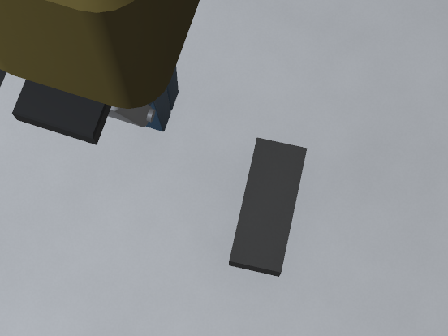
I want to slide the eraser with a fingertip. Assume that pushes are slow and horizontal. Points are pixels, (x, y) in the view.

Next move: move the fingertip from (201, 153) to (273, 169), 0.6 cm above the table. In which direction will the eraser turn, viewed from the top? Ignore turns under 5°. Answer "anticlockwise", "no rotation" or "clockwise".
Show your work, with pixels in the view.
In the view, it goes mostly right.
The center of mass is at (267, 206).
The push's line passes above the center of mass.
Pushing right, above the center of mass, turns it clockwise.
Answer: clockwise
